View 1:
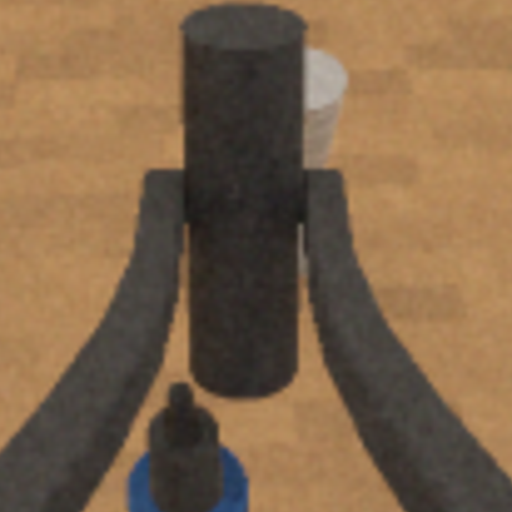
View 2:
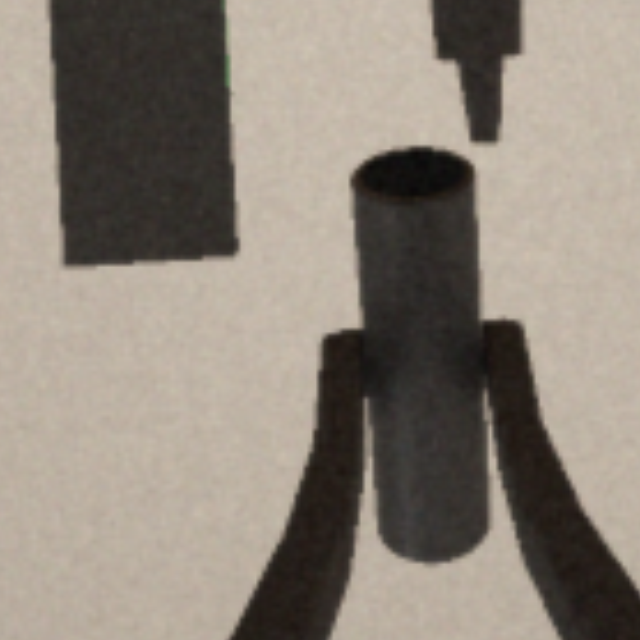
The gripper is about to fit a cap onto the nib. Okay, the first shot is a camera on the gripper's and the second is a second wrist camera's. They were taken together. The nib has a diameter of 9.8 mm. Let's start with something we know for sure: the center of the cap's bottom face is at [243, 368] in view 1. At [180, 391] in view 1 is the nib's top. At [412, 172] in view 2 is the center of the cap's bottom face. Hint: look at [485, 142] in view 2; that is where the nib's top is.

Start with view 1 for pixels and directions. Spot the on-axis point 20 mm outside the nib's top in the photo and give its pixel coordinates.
[172, 284]
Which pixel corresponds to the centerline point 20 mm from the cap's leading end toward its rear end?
[243, 221]
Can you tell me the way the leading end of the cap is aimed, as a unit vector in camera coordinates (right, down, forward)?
[0.00, 0.87, 0.50]
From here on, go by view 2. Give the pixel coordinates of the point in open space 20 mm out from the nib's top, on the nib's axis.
[498, 340]
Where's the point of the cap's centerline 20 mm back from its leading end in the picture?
[423, 342]
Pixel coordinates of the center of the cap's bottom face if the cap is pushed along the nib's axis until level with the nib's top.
[411, 145]
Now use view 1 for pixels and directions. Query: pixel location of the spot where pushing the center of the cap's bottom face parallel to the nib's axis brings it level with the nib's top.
[243, 381]
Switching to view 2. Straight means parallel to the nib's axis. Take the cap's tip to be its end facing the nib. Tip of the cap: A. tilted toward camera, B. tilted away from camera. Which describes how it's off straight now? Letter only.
A
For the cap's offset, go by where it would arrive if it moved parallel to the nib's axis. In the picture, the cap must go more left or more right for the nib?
More right
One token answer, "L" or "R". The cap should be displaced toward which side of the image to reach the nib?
R
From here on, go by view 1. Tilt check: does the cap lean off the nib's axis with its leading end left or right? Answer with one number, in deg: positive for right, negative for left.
-1
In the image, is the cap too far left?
No
